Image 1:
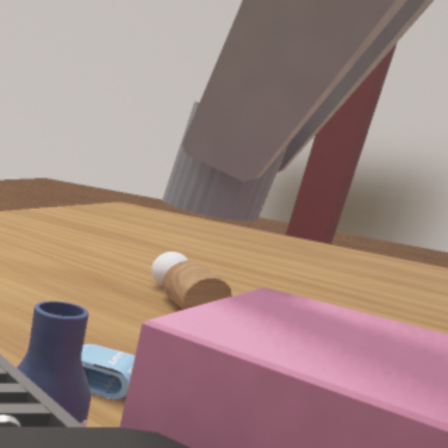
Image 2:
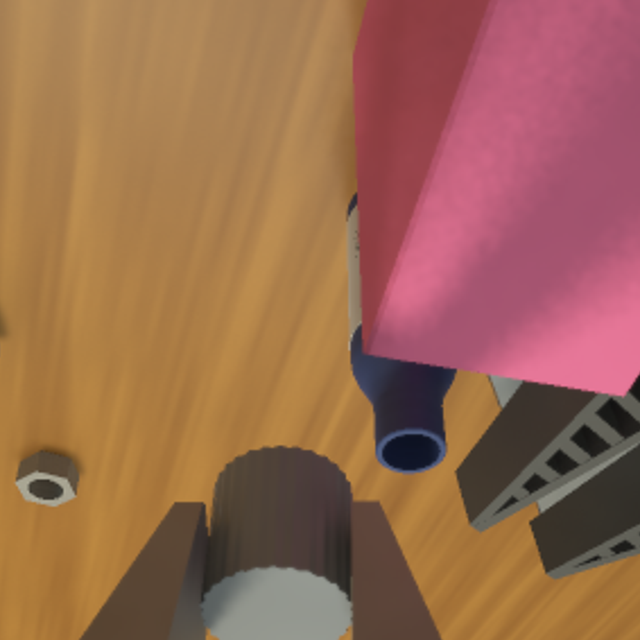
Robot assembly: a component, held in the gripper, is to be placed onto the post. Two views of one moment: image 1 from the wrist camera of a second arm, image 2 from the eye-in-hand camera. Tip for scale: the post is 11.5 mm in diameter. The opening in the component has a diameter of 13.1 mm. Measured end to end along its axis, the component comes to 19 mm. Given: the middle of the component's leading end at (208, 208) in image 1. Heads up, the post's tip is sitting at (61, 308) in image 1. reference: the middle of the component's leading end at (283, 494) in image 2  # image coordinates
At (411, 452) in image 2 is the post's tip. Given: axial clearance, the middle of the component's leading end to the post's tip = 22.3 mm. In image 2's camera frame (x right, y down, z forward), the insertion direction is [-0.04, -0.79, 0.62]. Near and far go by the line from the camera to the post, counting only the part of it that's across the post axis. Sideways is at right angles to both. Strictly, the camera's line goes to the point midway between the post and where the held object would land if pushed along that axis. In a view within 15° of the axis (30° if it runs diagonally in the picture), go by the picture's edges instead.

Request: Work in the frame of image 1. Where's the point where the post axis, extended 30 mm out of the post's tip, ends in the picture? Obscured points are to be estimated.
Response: (84, 165)
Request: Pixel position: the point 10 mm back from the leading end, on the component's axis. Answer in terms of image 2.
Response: (280, 553)
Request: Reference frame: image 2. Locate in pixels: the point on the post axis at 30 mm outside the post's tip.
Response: (422, 616)
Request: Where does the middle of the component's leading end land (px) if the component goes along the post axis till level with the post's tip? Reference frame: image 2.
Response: (287, 370)
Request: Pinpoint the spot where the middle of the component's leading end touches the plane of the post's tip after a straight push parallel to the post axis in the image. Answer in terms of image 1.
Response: (183, 311)
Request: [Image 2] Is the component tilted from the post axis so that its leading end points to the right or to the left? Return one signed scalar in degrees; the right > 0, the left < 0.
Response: 1
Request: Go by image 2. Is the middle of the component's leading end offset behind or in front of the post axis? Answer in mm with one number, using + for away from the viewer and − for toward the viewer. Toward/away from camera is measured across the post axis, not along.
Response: -20
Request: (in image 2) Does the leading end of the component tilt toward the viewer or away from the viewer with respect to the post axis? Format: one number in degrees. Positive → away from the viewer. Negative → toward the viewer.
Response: 6
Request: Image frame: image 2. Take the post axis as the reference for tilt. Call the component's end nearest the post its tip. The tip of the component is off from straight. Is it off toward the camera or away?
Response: away
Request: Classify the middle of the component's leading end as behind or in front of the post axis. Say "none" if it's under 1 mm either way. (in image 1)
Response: Behind
